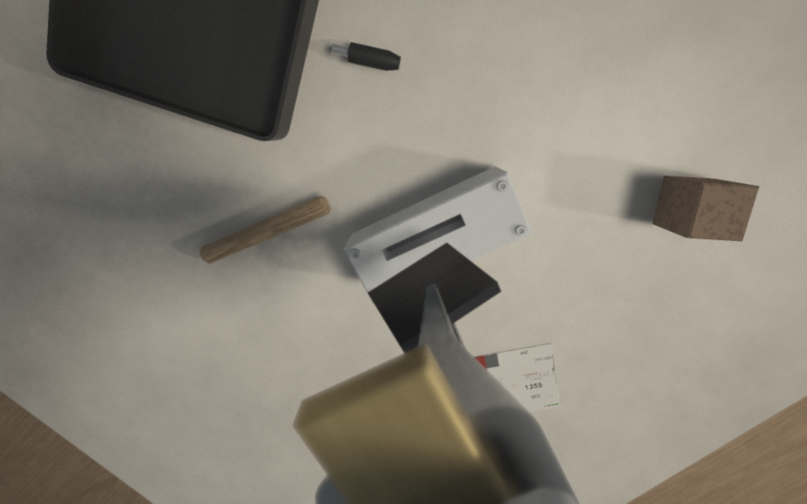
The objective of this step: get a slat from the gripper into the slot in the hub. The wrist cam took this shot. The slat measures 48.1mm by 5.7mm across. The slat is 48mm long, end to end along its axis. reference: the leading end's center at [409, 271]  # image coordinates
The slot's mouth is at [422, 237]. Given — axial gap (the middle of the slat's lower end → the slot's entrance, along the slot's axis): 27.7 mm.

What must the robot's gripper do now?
Tilt the slat's rear end 22 deg left and 6 deg towards the camera, pivoting on its leading end. Move the slat 6.9 mm right and 10.2 mm towards the camera. Then push it straight in.
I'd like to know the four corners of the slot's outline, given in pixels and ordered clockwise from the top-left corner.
[380, 250], [460, 213], [466, 225], [386, 261]
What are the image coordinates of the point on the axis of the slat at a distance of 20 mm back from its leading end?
[425, 288]
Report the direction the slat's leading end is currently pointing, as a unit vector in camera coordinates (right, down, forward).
[-0.35, -0.37, 0.86]
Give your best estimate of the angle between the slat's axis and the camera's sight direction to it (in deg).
33
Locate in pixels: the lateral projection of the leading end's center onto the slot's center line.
[423, 252]
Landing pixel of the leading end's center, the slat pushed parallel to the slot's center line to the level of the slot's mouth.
[410, 255]
